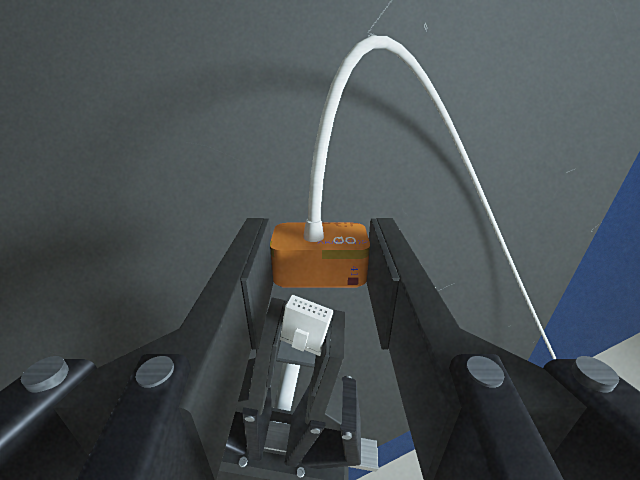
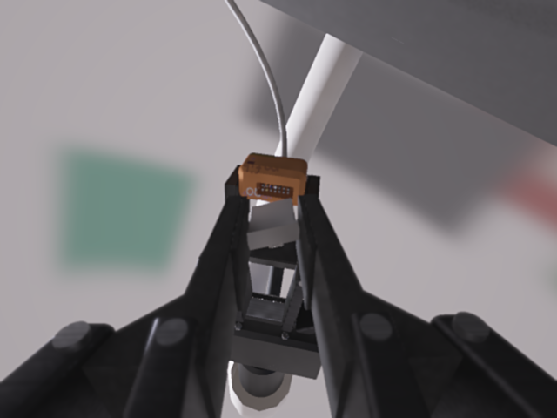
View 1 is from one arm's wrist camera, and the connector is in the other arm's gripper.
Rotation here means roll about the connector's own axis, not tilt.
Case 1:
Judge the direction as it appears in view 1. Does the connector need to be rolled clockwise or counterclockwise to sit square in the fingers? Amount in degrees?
counterclockwise, 13°
